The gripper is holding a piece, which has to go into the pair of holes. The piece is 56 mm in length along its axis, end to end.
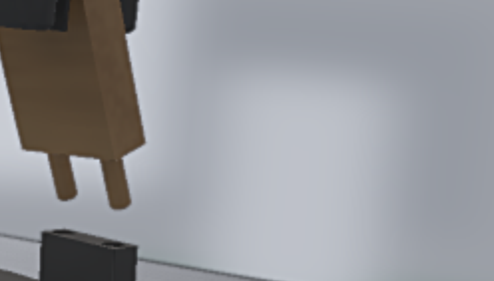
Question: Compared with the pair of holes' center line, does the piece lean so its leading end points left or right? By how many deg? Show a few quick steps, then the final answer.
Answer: Leading end at (93, 201)
30 mm back along its center line: (69, 90)
If it were straight, that would be at (101, 84)
The difference has a component of 31.1 px left
At about 4.02 px/mm, that's 31.1 / 4.02 = 7.7 mm
Its top leans asin(7.7 / 30) = 15° that way, so its leading end points right
Final answer: 15° right
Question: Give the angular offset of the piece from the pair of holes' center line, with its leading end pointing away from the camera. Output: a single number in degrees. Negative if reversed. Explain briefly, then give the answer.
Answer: If it were straight, the piece would be seen about 82° from end-on
It's seen about 68° from end-on
Its top leans 82 - 68 = 14° closer to the camera, so its leading end points farther from the camera
Final answer: 14
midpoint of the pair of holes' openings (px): (88, 238)
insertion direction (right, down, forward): [-0.08, 0.99, 0.15]
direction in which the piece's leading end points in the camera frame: [0.15, 0.90, 0.42]
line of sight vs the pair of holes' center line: 80°
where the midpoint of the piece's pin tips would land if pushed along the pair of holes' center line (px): (91, 241)
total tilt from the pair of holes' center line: 21°
